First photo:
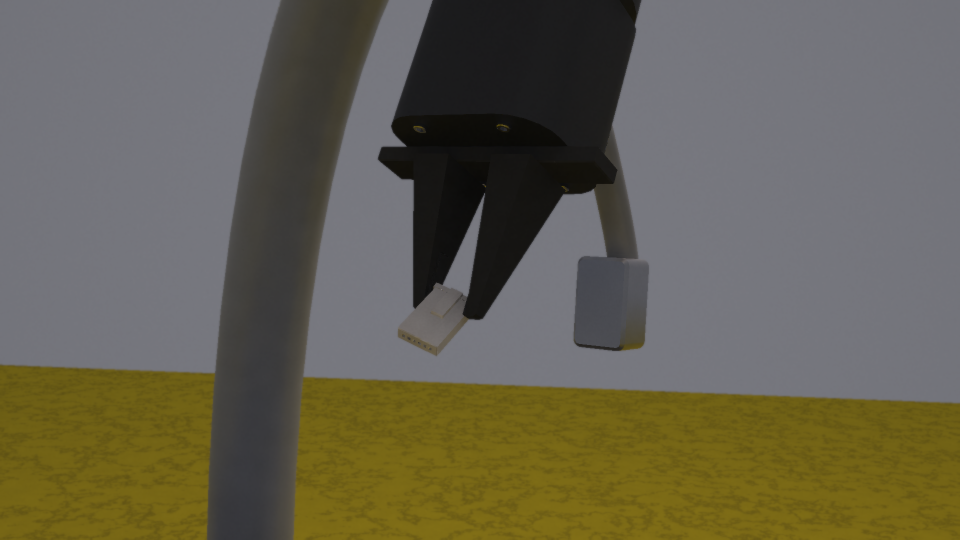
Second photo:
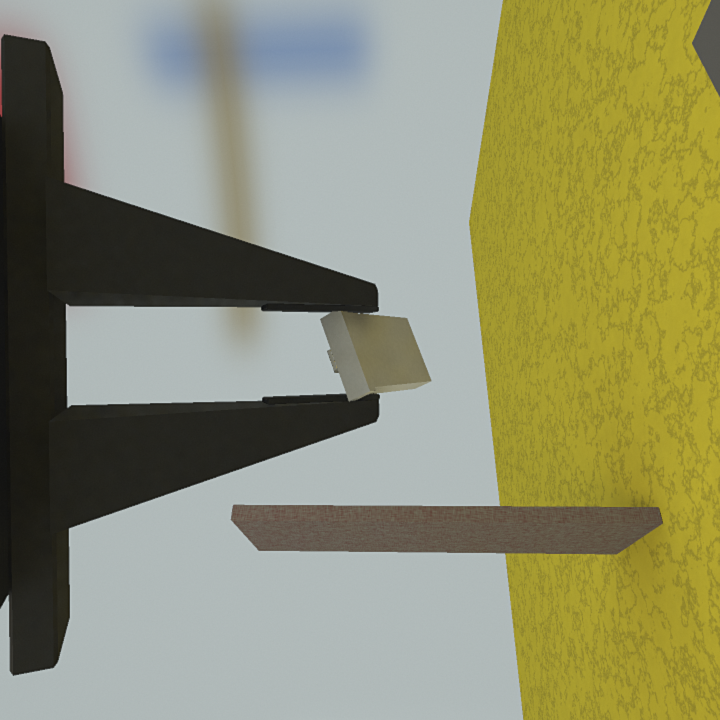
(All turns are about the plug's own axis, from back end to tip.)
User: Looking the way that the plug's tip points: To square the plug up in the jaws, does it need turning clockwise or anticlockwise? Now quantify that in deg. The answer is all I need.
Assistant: 23 deg clockwise
